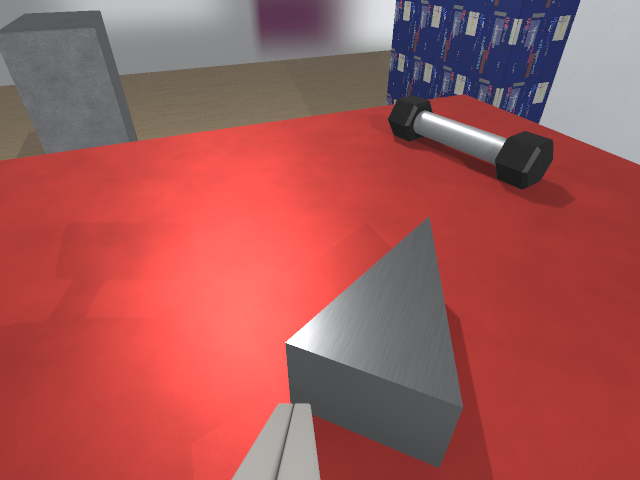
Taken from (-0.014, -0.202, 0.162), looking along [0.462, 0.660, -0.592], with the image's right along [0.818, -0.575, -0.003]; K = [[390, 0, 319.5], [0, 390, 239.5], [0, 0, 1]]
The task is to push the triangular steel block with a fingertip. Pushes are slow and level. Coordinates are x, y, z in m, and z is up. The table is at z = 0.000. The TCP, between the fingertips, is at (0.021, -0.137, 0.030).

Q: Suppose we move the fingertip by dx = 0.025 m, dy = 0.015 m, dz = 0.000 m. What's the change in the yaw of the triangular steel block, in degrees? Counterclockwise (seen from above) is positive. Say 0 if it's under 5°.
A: -7

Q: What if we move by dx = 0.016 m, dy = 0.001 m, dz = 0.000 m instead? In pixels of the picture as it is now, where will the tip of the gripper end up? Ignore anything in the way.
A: (329, 392)

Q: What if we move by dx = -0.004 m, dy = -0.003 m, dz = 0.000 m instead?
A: (290, 431)
